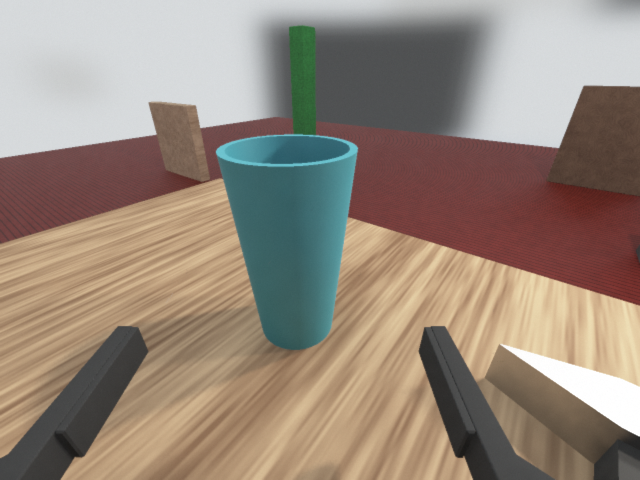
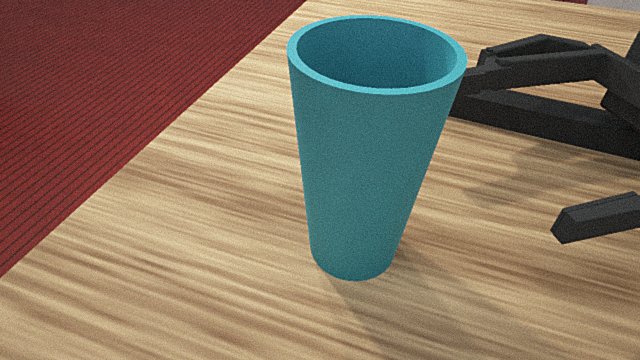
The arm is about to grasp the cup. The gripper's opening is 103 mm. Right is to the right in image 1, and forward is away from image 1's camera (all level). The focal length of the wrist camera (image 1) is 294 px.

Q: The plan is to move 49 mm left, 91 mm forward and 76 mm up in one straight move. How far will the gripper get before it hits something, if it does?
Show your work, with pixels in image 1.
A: Path of the gripper's tip: (282, 339) to (197, 95)
Height above the table: 54 mm to 130 mm
After 67 mm, a finger hits the cup at (347, 179).
Answer: About 67 mm
